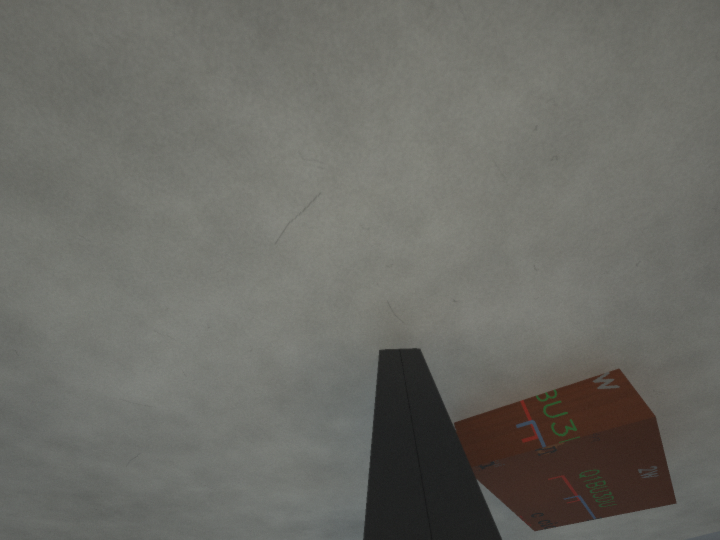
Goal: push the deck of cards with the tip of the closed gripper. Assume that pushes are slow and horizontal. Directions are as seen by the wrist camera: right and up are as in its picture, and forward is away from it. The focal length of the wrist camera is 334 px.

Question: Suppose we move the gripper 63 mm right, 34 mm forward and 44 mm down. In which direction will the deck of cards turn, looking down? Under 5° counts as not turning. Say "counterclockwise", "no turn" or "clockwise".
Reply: no turn
